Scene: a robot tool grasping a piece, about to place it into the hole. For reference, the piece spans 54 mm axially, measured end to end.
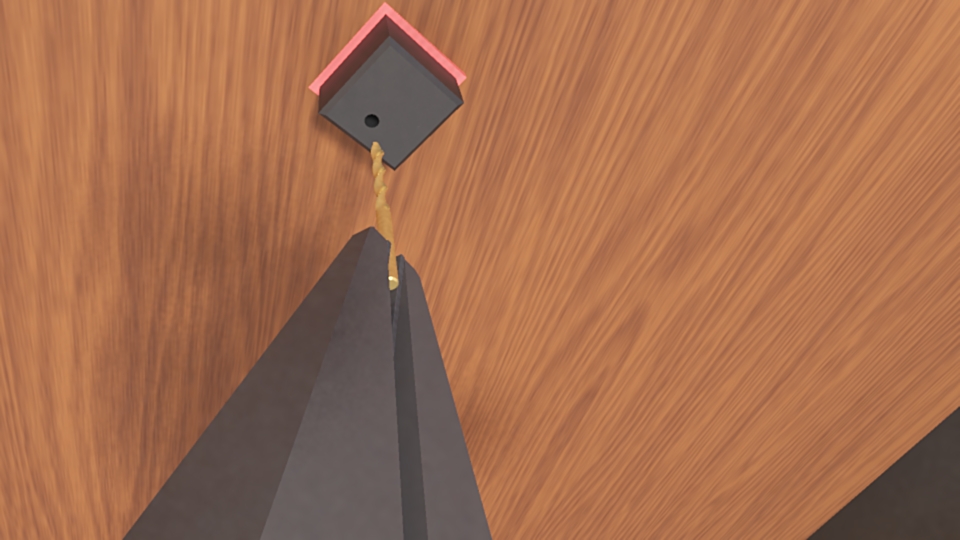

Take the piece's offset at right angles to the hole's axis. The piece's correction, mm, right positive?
-0.7 mm
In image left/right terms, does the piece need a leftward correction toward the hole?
Yes
